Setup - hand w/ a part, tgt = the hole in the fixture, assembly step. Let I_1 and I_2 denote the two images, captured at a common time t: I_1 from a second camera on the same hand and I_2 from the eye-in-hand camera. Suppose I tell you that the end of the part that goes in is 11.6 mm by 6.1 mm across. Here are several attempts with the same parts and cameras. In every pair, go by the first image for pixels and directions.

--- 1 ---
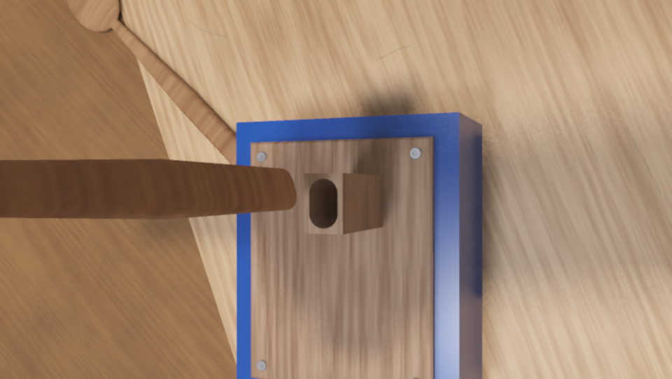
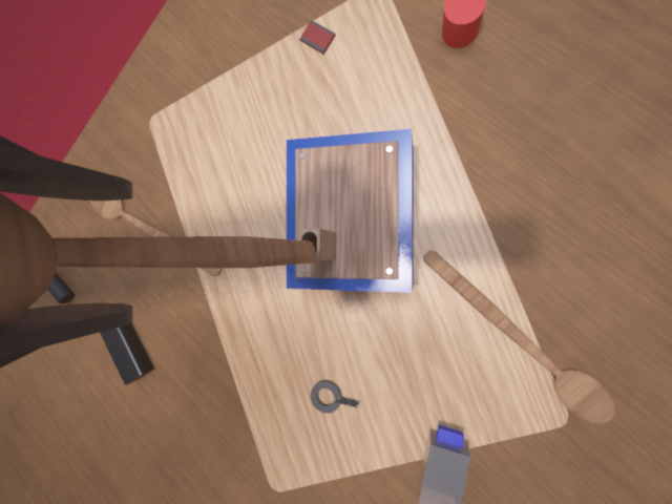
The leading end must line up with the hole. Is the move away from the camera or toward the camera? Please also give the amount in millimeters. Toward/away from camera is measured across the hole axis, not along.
Toward, 5.3 mm
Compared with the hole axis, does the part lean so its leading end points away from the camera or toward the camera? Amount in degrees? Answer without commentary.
Away, 4°
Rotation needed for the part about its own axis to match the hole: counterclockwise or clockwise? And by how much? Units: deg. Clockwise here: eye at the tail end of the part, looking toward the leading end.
Clockwise, 16°
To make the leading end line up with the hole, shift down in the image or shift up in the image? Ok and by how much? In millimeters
Down, 4.4 mm
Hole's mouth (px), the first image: [323, 203]
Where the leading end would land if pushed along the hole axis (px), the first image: [306, 189]

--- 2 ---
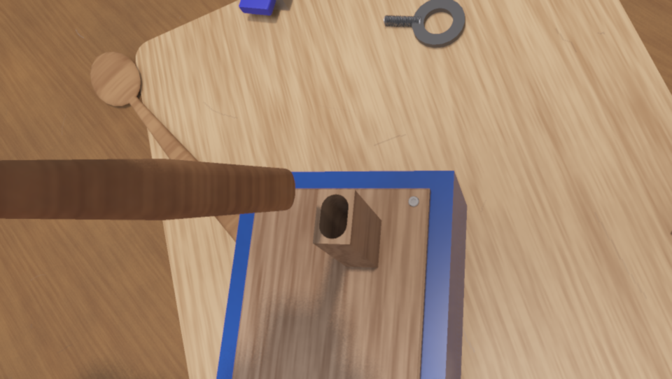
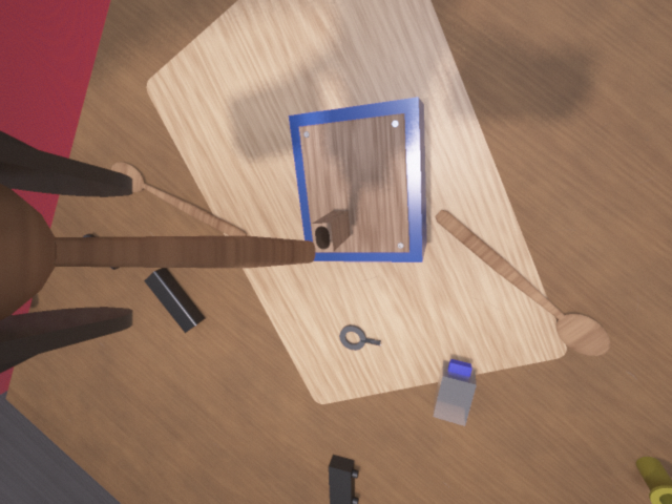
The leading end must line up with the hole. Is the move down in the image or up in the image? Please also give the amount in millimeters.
Down, 0.4 mm
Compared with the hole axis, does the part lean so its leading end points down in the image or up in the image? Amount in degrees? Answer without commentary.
Up, 18°
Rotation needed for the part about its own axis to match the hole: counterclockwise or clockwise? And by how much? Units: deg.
0°
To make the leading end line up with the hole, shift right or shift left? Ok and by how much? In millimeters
Right, 4.5 mm
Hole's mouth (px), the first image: [333, 216]
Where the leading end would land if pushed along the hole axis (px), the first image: [320, 216]

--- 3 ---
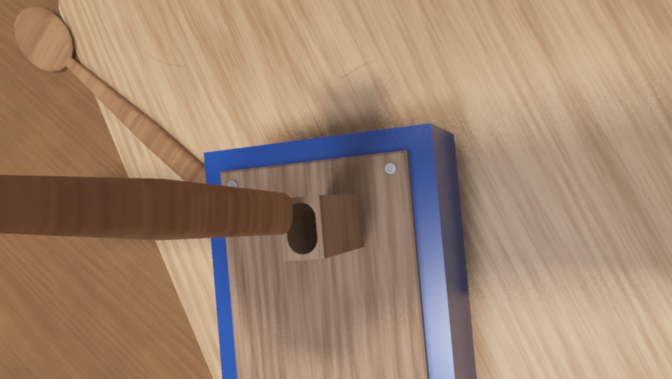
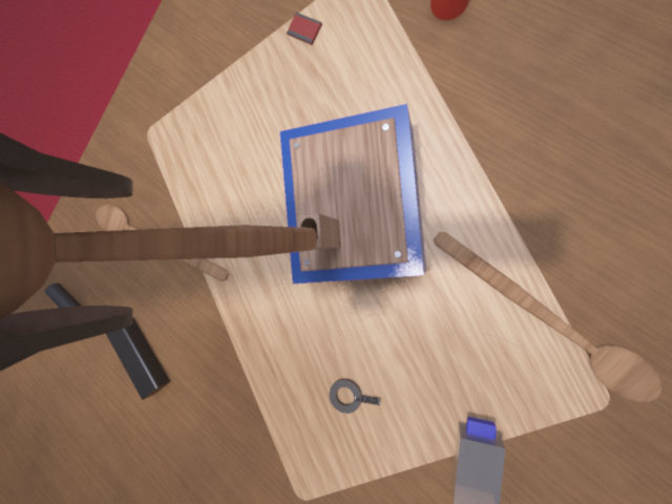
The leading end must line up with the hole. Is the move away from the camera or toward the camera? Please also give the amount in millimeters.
Toward, 2.8 mm
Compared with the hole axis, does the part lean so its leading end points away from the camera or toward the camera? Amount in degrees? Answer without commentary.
Away, 2°
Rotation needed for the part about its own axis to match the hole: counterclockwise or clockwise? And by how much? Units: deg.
Counterclockwise, 5°
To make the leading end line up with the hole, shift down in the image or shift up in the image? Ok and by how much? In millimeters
Down, 4.6 mm
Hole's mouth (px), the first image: [301, 228]
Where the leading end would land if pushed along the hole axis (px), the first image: [290, 213]
